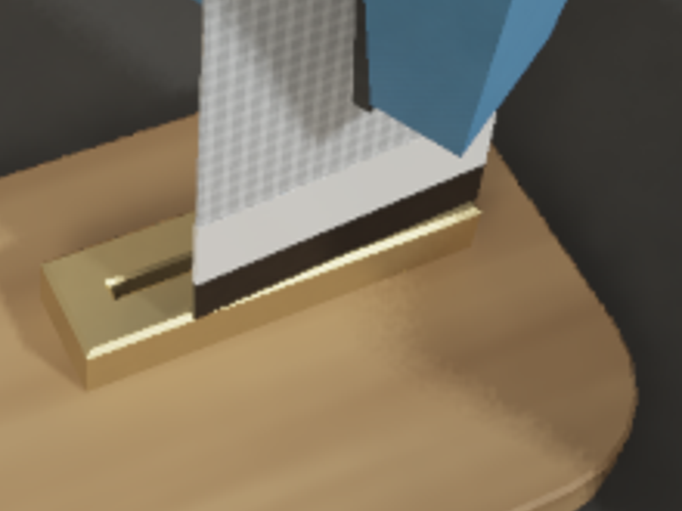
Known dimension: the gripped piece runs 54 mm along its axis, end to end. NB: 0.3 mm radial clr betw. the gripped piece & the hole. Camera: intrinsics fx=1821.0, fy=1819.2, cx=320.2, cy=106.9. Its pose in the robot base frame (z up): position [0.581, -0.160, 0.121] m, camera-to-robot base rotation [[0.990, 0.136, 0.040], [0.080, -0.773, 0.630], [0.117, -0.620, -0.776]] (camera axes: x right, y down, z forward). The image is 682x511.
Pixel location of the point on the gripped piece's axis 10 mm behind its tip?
(351, 163)
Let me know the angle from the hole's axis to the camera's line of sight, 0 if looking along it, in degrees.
34.9 deg
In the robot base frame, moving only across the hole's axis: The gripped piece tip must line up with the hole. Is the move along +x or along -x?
-x
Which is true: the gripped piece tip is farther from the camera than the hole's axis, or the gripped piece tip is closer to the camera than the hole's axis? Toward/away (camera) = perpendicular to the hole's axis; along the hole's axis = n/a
Closer
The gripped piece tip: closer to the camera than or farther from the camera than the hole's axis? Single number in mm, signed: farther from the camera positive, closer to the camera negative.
-1.8
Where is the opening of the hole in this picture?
(267, 234)
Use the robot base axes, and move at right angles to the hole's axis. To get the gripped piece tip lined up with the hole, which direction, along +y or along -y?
+y
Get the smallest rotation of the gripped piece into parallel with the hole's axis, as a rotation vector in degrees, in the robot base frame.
[4, 3, 0]
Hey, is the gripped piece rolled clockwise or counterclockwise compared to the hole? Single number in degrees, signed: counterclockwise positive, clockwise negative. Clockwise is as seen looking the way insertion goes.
3.3
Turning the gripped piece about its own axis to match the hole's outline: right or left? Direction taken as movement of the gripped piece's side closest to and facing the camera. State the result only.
Left
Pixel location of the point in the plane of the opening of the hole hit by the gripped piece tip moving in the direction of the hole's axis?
(336, 268)
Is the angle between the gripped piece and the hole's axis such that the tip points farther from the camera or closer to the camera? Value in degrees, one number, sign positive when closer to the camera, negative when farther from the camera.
4.1
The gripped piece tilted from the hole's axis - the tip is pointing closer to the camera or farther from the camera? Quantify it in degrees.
Closer, 4.1 deg
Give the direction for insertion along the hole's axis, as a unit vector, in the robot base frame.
[0.00, 0.00, -1.00]
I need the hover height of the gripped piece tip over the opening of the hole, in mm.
1.8 mm
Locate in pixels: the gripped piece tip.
(339, 255)
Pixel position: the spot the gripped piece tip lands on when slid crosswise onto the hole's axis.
(269, 220)
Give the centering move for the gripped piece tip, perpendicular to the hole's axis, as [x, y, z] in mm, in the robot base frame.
[-5.3, 2.2, 0.0]
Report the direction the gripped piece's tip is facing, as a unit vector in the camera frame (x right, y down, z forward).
[-0.07, 0.68, 0.73]
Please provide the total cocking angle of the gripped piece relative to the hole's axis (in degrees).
5.2 deg
